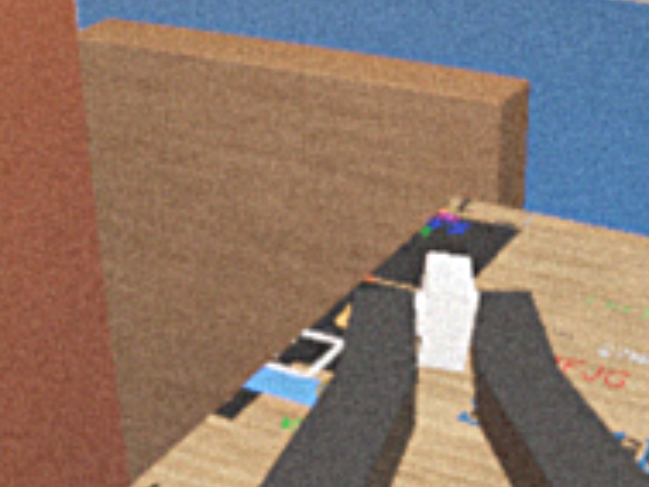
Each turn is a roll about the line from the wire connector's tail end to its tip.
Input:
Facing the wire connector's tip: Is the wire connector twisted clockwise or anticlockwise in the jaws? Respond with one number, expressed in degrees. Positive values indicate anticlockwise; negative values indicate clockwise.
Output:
9
